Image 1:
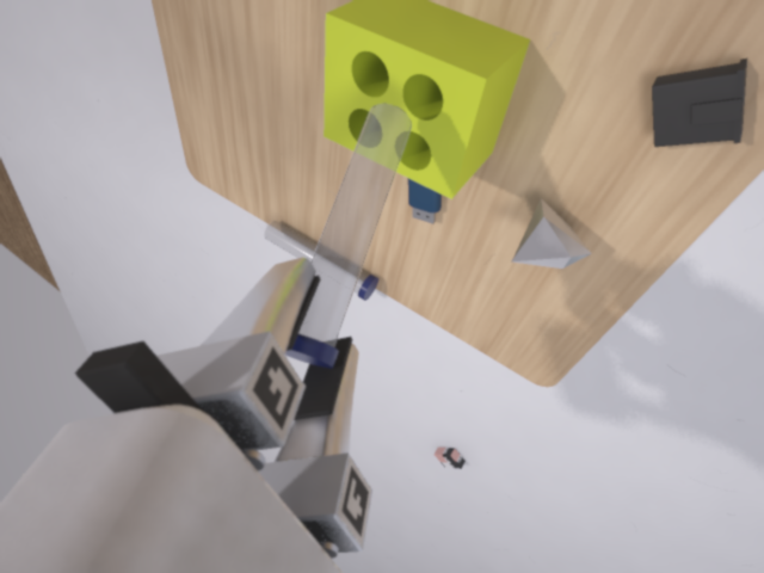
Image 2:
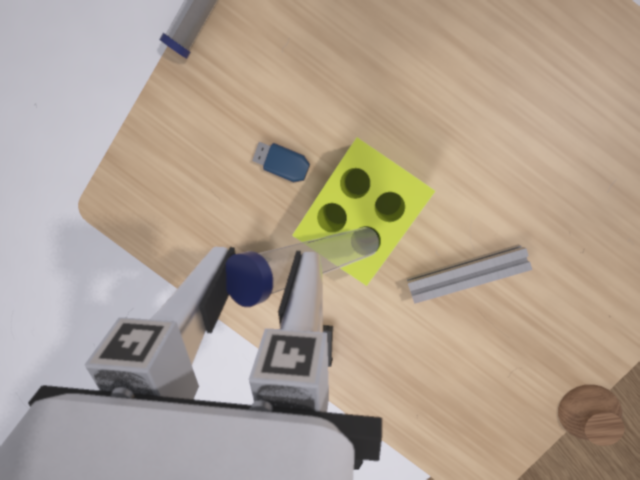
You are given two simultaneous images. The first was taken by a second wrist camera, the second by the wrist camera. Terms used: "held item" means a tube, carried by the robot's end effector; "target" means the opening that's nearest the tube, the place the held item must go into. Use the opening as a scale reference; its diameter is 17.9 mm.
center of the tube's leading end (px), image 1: (391, 118)
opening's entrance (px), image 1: (422, 97)
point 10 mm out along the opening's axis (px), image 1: (409, 108)
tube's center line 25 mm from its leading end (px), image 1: (370, 174)
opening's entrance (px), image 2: (365, 240)
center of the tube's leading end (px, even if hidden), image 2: (365, 241)
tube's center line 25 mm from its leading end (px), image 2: (342, 249)
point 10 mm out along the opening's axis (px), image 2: (365, 243)
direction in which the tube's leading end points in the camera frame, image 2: [0.54, -0.15, 0.83]
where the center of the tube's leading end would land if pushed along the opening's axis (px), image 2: (366, 236)
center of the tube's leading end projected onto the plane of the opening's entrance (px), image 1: (416, 98)
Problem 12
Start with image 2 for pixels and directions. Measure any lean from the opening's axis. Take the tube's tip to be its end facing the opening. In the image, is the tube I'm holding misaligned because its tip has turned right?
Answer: Yes
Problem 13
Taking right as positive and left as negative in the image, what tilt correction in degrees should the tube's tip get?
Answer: -27°
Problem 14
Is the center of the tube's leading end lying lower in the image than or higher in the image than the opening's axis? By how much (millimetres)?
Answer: higher, 2.8 mm
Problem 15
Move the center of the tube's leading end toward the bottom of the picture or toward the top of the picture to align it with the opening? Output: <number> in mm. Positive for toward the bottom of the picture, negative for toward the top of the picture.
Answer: 2.8
